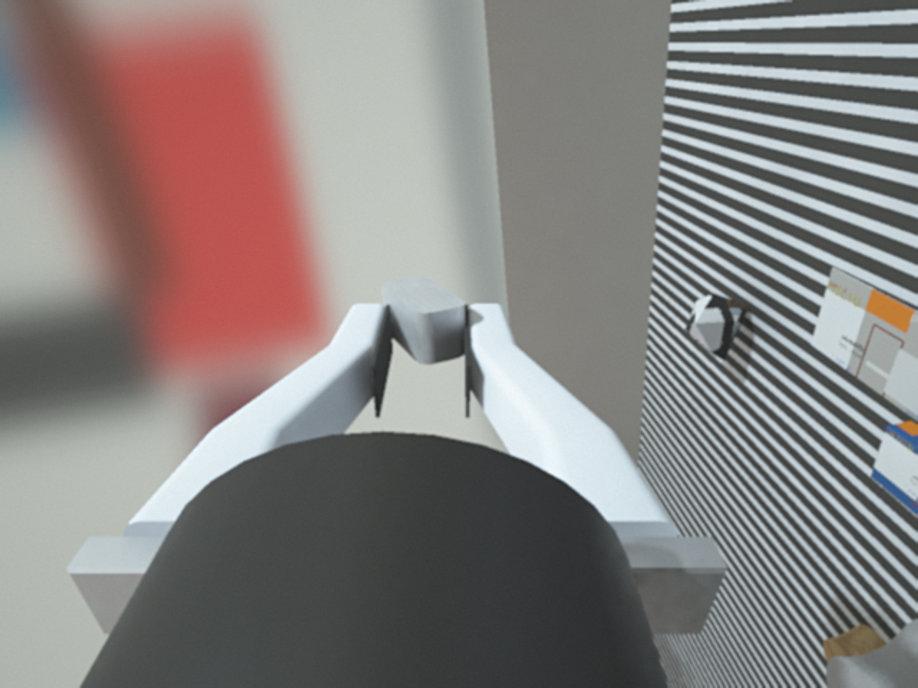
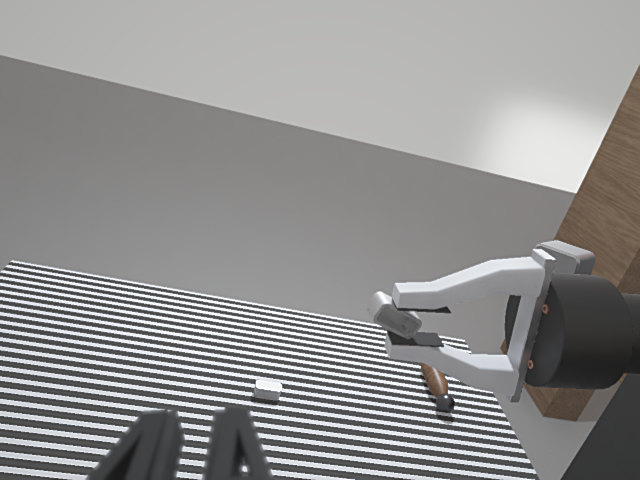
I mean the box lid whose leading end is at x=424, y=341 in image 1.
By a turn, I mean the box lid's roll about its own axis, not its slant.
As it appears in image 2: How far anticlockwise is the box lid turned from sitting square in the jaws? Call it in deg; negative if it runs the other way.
-27
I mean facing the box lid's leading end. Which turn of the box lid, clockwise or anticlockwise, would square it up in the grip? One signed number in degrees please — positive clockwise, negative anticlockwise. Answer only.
-27
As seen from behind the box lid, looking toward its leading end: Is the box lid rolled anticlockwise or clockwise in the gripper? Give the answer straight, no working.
Anticlockwise
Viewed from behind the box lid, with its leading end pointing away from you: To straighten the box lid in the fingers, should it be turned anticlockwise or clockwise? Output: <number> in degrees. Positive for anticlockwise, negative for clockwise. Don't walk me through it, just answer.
-27
